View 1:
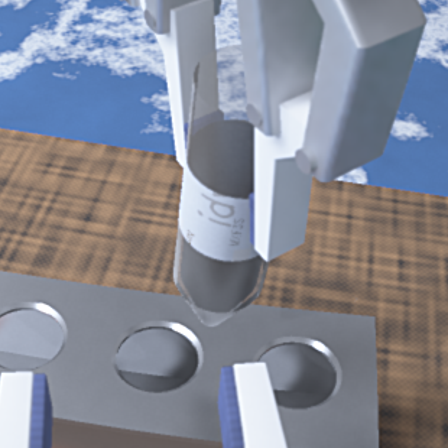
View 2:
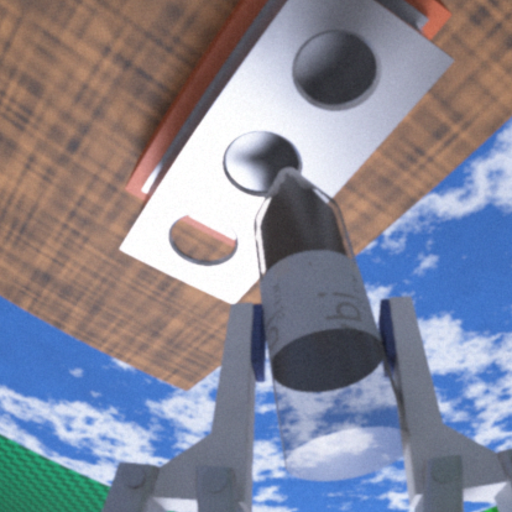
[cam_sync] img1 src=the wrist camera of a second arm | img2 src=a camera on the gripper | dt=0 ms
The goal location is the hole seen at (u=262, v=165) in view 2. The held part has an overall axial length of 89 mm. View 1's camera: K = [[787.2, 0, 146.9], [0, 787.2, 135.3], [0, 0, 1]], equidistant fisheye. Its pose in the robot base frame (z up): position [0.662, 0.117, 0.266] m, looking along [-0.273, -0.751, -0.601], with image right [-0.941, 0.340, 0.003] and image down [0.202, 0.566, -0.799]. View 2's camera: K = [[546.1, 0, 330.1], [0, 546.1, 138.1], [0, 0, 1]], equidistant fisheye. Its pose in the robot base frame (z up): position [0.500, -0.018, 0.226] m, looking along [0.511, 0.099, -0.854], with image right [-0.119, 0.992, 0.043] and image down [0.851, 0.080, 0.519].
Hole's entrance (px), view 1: [157, 355]
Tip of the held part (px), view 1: [210, 317]
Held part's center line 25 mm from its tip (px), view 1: [220, 267]
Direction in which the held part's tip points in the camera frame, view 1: [-0.04, 0.71, 0.71]
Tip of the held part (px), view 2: [288, 175]
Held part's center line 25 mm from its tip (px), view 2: [299, 231]
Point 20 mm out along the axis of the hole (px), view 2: [258, 200]
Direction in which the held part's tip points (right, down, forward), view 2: [-0.18, -0.54, 0.82]
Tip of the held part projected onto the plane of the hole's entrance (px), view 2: [289, 136]
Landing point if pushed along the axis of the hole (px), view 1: [206, 364]
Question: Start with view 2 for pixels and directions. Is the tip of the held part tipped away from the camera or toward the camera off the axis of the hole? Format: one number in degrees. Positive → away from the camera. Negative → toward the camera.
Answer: -1.0
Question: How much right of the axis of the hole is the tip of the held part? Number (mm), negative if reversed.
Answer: 9
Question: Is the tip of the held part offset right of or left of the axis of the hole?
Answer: Right
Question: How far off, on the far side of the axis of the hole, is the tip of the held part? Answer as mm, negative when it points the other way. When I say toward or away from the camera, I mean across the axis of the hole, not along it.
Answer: -13
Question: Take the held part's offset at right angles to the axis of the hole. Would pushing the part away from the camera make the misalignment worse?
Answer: No
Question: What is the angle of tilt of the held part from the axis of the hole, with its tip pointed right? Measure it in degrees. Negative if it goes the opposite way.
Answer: -8.2
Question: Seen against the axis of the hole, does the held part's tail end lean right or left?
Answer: Right
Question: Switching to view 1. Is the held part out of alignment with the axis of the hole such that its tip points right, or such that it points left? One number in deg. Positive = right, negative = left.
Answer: -2.5
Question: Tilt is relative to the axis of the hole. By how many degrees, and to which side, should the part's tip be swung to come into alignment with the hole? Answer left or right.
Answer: 2.5 degrees, right
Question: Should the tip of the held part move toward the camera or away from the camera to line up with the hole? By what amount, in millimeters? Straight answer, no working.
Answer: Away, 3 mm
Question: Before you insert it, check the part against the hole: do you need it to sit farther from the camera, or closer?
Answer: Farther
